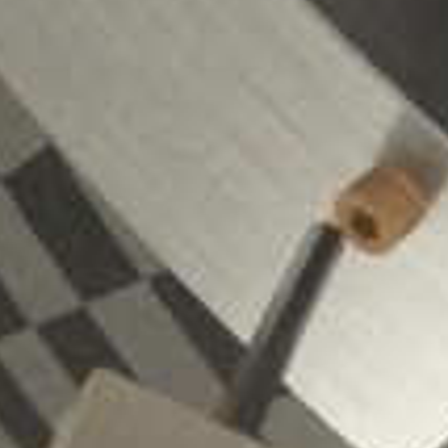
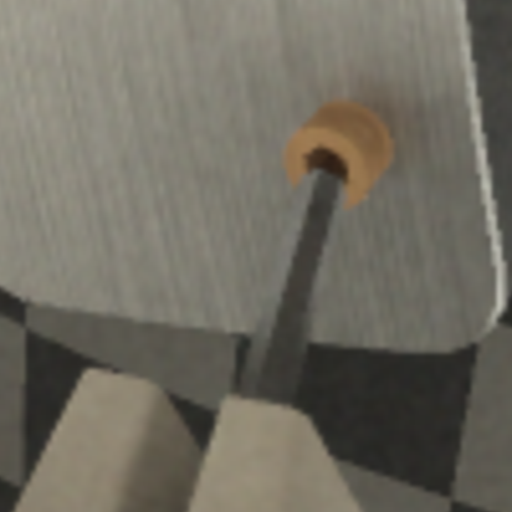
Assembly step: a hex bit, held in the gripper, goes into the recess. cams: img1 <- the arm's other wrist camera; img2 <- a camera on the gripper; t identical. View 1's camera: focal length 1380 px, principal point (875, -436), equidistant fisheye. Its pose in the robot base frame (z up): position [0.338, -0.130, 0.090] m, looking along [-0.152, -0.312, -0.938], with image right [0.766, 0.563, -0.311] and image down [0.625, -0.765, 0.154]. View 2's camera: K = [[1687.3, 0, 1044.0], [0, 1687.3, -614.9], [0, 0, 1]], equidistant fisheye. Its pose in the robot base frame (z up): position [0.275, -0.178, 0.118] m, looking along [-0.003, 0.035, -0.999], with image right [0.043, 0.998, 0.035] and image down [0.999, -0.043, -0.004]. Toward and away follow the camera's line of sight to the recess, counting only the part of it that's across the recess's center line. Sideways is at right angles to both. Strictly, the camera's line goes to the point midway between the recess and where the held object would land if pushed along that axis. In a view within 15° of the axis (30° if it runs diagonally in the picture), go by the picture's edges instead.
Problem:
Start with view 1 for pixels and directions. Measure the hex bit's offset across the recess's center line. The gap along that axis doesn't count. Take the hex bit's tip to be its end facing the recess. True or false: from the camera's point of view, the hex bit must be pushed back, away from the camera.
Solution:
True
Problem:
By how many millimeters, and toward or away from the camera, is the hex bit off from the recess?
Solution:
2 mm toward the camera.
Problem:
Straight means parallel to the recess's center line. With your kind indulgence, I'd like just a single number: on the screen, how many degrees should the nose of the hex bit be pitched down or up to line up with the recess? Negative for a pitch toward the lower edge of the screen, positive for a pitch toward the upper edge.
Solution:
-16.6°
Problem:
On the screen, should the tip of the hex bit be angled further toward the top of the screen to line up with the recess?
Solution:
No
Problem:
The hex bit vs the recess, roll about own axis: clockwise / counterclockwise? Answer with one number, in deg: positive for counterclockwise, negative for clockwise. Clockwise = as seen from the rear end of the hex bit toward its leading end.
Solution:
-3.4
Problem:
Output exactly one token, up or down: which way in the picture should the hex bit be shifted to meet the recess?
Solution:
down
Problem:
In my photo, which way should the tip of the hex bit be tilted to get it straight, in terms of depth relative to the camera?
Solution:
Toward the camera
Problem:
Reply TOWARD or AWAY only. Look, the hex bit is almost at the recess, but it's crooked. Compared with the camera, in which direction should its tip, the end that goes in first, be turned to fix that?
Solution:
TOWARD
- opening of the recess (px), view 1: (362, 224)
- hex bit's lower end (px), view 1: (328, 232)
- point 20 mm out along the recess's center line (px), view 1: (204, 358)
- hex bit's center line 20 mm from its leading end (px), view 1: (239, 415)
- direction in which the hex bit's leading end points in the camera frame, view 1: [0.01, -0.27, 0.96]
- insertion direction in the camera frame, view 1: [0.31, -0.15, 0.94]
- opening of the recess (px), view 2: (326, 169)
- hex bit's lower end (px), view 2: (324, 184)
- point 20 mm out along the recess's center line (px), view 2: (207, 310)
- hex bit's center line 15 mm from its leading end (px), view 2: (276, 355)
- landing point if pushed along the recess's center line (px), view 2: (346, 157)
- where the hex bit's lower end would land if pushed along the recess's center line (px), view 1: (360, 206)
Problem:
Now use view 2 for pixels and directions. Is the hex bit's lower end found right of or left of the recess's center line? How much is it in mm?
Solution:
right, 1 mm
